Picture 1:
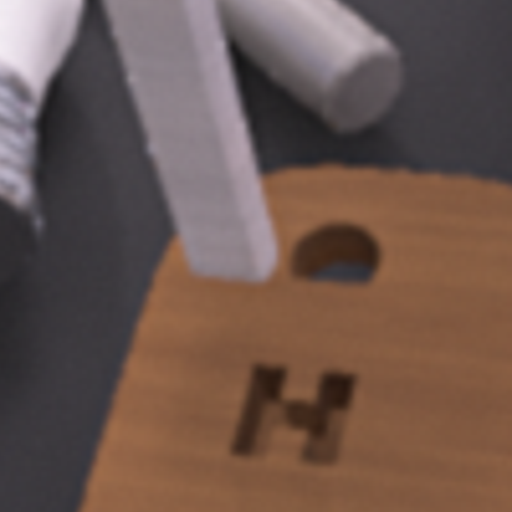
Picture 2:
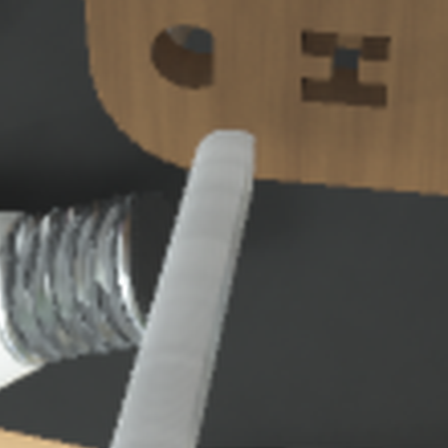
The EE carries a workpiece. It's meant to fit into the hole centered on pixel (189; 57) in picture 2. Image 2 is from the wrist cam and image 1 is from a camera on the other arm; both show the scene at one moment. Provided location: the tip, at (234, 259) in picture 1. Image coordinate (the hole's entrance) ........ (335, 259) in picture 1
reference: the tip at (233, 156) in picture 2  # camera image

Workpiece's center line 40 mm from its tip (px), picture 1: (162, 10)
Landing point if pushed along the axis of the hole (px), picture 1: (248, 306)
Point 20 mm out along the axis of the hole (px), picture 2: (152, 159)
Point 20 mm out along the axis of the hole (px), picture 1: (311, 147)
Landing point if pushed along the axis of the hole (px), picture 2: (245, 111)

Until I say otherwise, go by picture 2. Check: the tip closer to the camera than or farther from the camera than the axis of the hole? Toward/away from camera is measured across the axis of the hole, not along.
Farther

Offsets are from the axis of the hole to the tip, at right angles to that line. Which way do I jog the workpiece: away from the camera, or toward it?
toward

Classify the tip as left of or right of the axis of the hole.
Right

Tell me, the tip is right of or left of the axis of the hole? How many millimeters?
Right, 9.9 mm

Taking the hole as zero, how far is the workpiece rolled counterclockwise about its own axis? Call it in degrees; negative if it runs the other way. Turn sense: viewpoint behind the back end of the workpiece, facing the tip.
-2

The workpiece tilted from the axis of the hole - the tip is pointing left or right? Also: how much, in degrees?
Left, 1°
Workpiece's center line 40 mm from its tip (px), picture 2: (166, 431)

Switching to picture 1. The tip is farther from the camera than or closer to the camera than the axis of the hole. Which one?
Closer

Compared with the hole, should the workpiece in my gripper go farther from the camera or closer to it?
It should go farther from the camera.

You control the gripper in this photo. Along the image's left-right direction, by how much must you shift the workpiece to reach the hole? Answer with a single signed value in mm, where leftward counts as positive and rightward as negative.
-11.3 mm
